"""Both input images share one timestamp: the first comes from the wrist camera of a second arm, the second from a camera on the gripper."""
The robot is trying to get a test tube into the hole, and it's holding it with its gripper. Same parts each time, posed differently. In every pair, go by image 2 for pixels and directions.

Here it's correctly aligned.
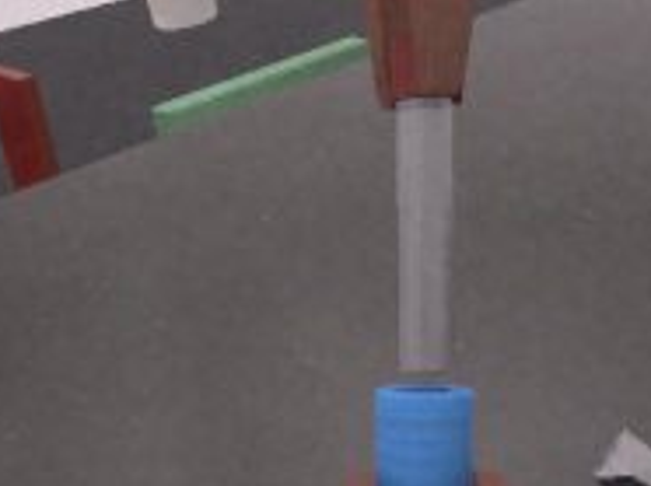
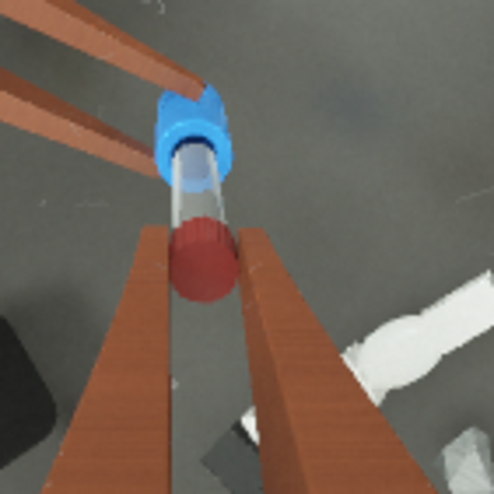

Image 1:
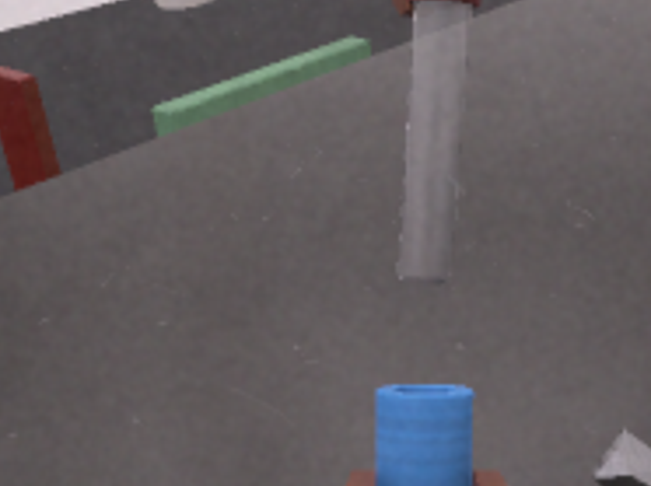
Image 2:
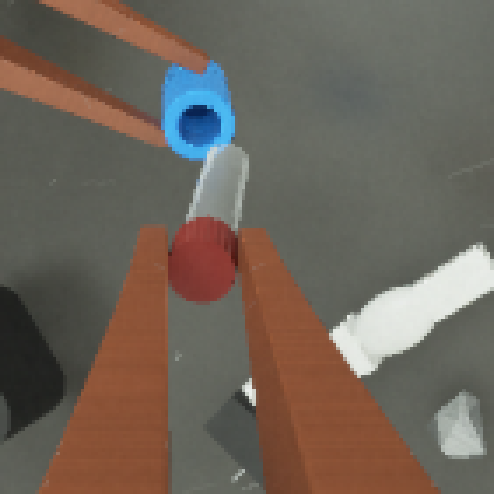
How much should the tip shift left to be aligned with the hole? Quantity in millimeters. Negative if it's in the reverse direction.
4.4
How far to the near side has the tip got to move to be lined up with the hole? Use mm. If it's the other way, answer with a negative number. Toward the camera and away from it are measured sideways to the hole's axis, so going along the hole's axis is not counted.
2.8
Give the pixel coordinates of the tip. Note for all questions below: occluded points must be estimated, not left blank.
(227,162)

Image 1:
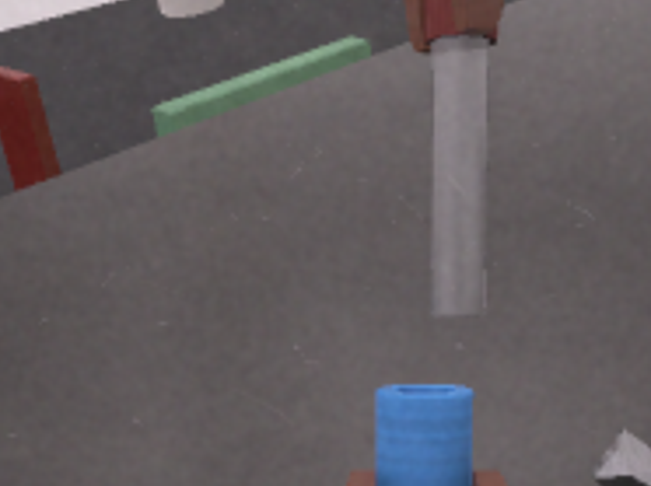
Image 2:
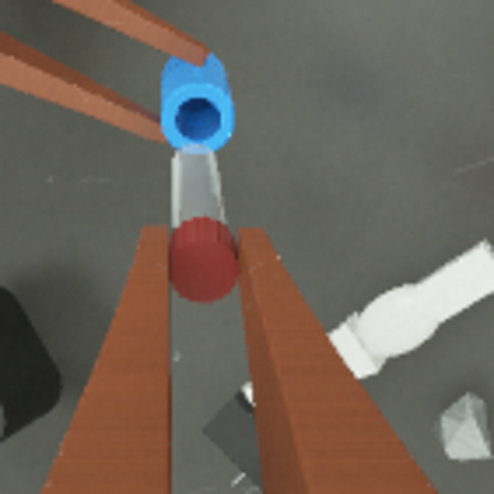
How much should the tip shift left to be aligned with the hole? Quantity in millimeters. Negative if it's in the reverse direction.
-1.5
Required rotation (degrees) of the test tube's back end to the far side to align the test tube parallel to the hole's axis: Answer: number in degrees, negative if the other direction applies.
0
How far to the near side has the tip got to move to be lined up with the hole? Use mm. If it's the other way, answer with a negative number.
4.8
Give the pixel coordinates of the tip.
(194,162)

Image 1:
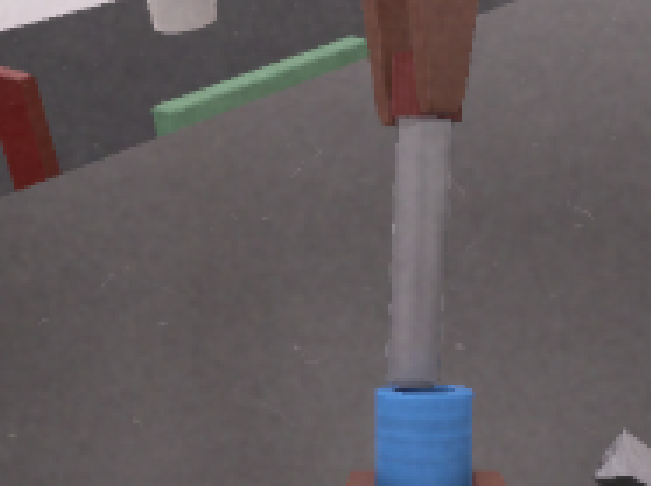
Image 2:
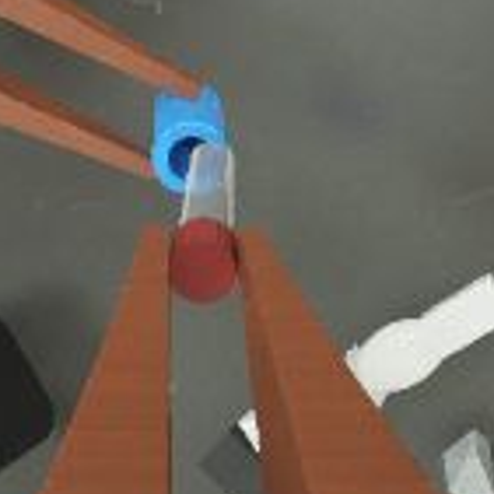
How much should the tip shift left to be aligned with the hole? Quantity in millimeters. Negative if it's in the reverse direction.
3.9
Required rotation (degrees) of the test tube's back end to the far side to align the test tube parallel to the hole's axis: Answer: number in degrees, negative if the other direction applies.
0
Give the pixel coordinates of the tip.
(212,159)

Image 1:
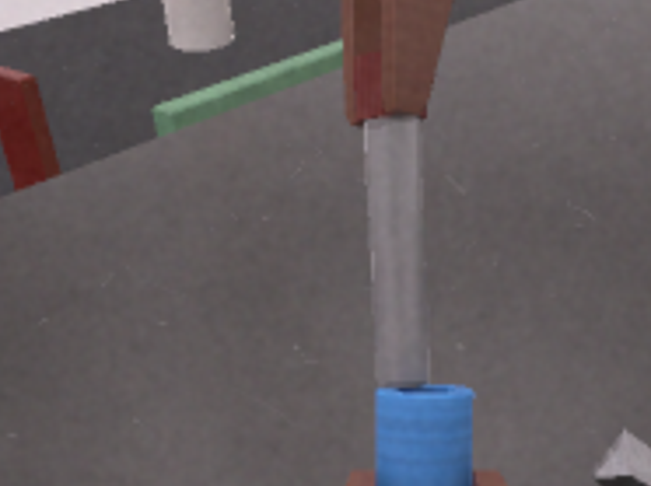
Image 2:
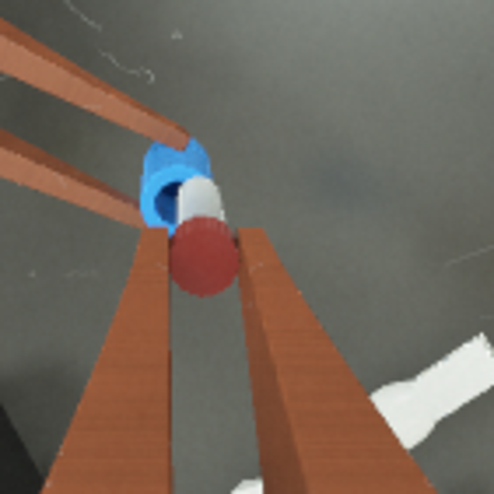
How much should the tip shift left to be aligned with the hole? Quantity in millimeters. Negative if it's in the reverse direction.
4.1
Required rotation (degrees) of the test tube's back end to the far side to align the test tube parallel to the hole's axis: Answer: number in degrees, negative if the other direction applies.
4
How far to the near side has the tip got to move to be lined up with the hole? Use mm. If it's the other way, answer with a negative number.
-1.2
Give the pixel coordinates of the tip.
(199,197)
